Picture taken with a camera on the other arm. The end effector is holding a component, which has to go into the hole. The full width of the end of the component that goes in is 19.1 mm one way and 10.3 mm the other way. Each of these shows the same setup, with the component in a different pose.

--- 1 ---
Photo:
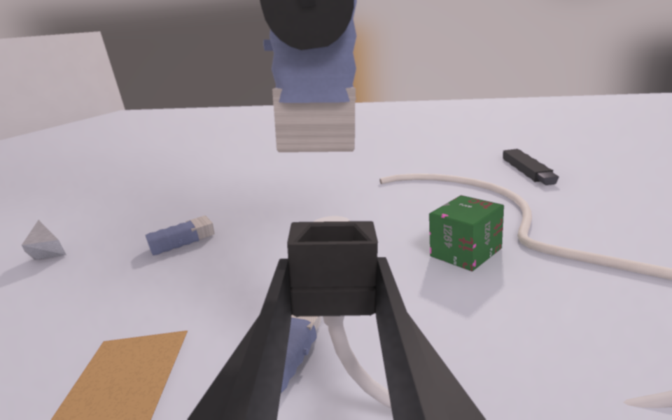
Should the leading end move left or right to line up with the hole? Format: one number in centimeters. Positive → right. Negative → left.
0.4
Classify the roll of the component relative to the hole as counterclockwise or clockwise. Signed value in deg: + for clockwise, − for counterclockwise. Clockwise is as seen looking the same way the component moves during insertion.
0
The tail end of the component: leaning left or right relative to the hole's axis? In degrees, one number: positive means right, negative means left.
0
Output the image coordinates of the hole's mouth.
(332, 232)
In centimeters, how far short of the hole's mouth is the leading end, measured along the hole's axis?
2.4 cm

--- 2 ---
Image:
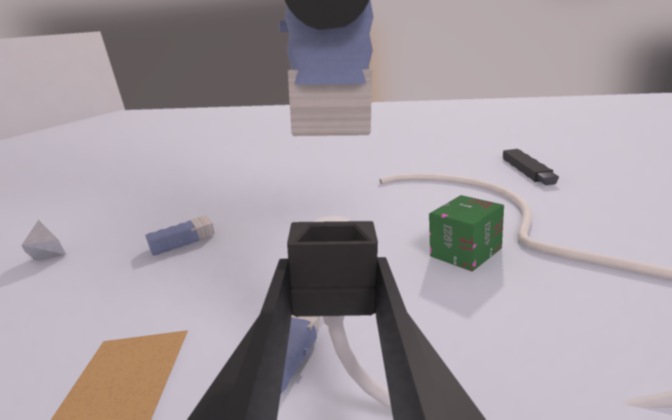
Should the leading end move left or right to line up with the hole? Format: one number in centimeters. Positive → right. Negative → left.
0.0
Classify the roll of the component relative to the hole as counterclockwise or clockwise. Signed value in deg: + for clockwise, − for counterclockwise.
0
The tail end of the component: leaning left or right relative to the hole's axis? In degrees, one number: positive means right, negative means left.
0
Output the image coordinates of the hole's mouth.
(332, 232)
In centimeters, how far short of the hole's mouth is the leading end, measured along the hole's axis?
2.8 cm

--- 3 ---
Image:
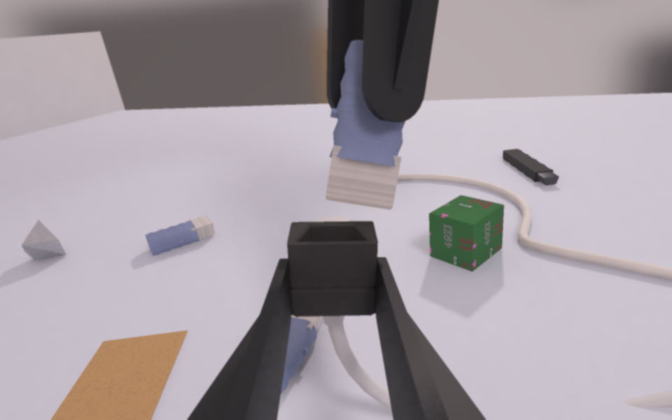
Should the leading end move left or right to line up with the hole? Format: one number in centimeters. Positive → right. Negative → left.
-0.7
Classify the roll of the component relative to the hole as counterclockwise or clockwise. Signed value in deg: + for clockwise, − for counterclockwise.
-2
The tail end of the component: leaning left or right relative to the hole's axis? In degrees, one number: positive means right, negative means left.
9
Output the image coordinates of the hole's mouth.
(332, 232)
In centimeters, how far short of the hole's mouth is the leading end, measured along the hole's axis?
0.5 cm

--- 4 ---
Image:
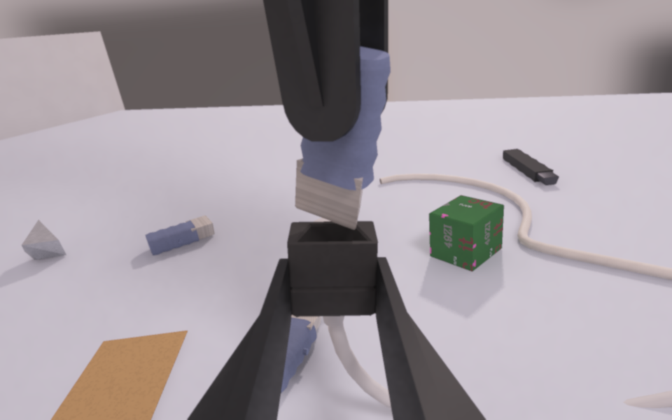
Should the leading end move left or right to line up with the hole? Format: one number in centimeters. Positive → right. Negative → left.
0.0
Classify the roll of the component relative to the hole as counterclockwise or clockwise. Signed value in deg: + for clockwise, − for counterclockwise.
28
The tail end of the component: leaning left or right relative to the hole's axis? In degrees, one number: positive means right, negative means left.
5
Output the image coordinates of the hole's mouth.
(332, 232)
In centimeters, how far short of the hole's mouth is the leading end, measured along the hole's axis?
0.4 cm

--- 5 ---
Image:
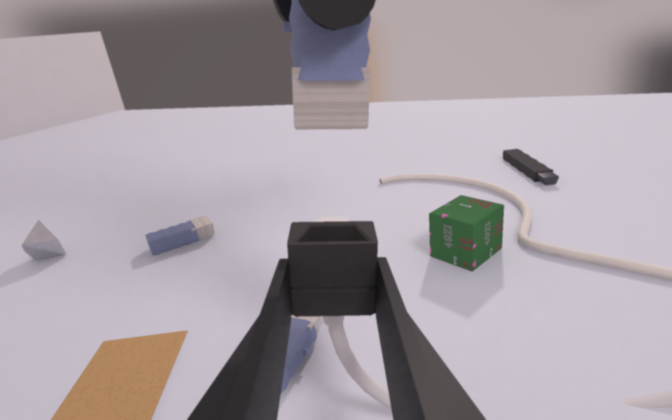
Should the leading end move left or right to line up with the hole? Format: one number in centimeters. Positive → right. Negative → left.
0.0
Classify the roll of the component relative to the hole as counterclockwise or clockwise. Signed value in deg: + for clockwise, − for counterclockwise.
-2
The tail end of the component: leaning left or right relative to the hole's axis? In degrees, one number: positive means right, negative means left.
1
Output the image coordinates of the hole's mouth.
(332, 232)
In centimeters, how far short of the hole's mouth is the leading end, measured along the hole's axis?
2.8 cm
